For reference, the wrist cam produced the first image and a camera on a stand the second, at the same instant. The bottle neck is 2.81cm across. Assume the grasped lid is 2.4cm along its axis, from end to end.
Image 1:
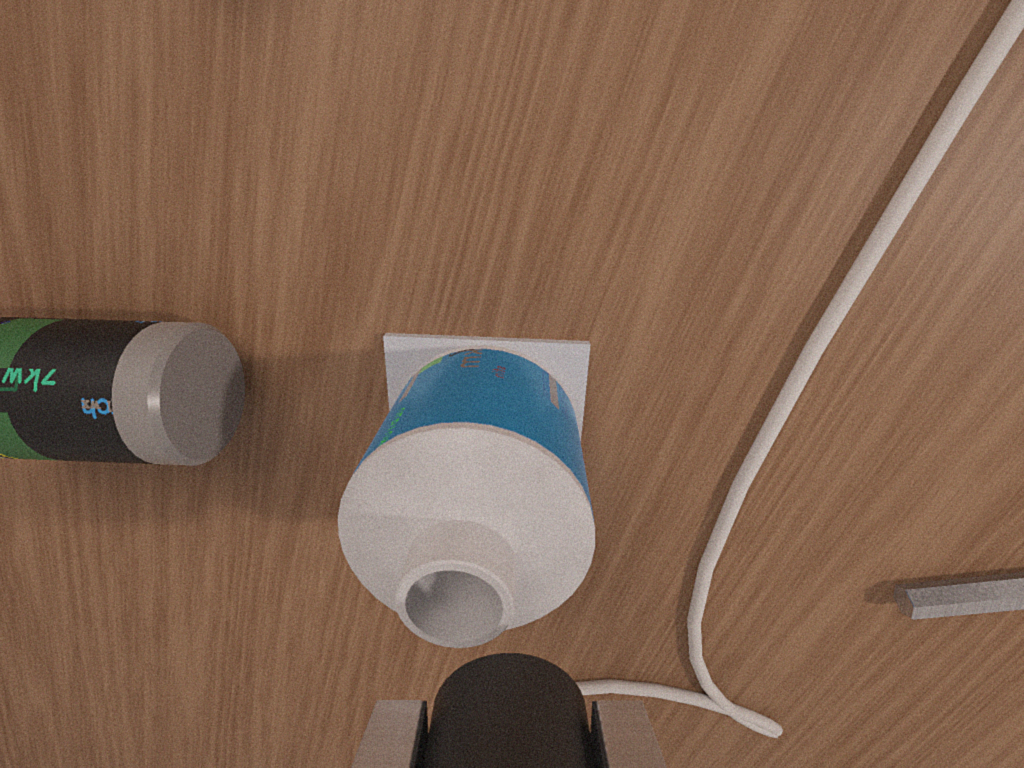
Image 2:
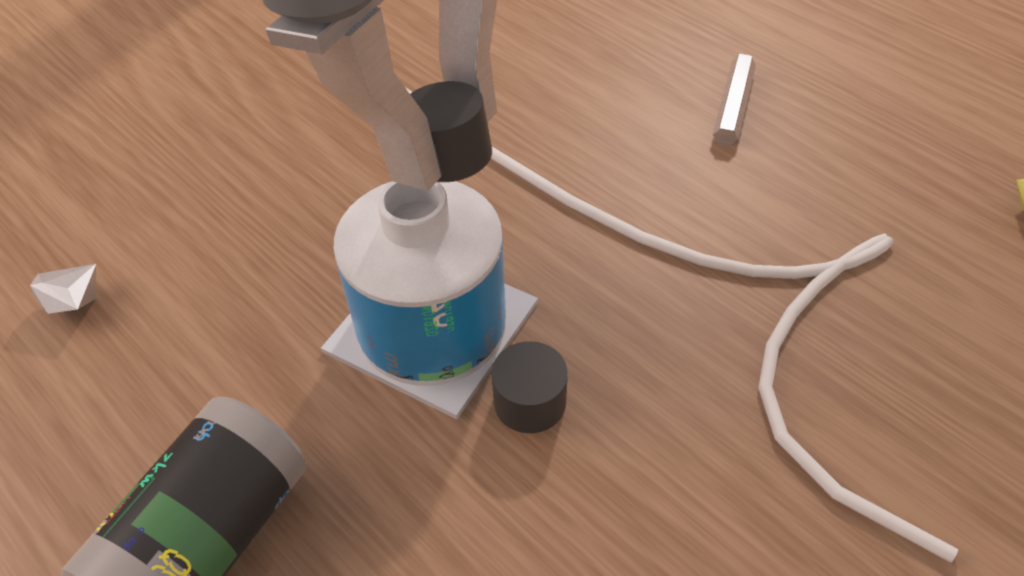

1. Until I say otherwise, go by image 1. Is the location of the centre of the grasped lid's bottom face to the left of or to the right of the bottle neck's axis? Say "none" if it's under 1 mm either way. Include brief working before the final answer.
Leading end at (509, 714), bottle neck at (453, 607)
Gap along the axis ≈ 16.4 mm
Pushed straight on, it lands at (512, 645)
Its miss has a component of 62.2 px right
Scale that way ≈ 4.2 px/mm
Offset = 62.2 / 4.2 = 14.8 mm
=> Right
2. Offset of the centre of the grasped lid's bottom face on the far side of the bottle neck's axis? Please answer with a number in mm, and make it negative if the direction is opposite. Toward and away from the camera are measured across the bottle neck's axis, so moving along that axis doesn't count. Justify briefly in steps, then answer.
Image 1: leading end at (509, 714), bottle neck at (453, 607)
Image 2: leading end at (451, 156), bottle neck at (412, 198)
Let g be the gap along the axis, d the offset away from image 1's camera, and s the offset to the right in image 1
s ≈ 14.8 mm
In image 1 it looks 18.5 mm out along the axis: 0.76 g + 0.65 d - 0.05 s = 18.5
In image 2 it looks 14.0 mm out along the axis: 0.7 g - 0.49 d + 0.51 s = 14.0
Solving: g = 16.5 mm, d = 10.4 mm
=> 10.4
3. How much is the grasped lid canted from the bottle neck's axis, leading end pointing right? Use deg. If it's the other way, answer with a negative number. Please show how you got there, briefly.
Leading end at (509, 714)
10 mm back along its center line: (509, 761)
If it were straight, that would be at (507, 766)
The difference has a component of 1.3 px right
At about 5.18 px/mm, that's 1.3 / 5.18 = 0.3 mm
Its rear end leans asin(0.3 / 10) = 2° that way, so its leading end points left
=> -2
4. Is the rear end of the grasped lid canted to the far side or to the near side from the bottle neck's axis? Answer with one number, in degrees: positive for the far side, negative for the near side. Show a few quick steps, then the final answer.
If it were straight, the grasped lid would be seen about 58° from end-on
It's seen about 49° from end-on
Its rear end leans 58 - 49 = 9° to the near side, so its leading end points to the far side
=> -9
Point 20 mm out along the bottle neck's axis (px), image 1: (438, 691)
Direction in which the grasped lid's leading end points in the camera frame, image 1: [0.00, -0.27, 0.96]
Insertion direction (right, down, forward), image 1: [0.04, -0.41, 0.91]
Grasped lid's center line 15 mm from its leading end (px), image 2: (444, 125)
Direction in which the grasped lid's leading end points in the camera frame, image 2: [0.13, 0.70, 0.70]
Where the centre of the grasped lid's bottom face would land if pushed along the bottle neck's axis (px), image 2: (454, 186)
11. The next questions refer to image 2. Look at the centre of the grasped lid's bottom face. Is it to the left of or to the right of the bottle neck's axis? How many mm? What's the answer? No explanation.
17.7 mm right
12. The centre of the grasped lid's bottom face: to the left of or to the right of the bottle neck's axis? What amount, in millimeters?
17.7 mm right
